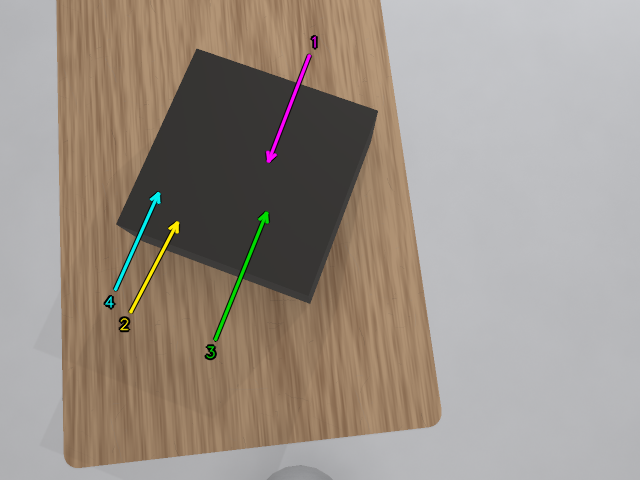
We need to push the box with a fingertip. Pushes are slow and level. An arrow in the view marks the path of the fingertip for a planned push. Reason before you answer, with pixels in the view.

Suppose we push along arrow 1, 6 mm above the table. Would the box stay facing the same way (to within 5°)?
Center of mass: [254, 179]
Path: [309, 55] to [268, 160]
The line of the push goes through the center of mass.
That leaves almost no lever to turn it.
Answer: Yes.
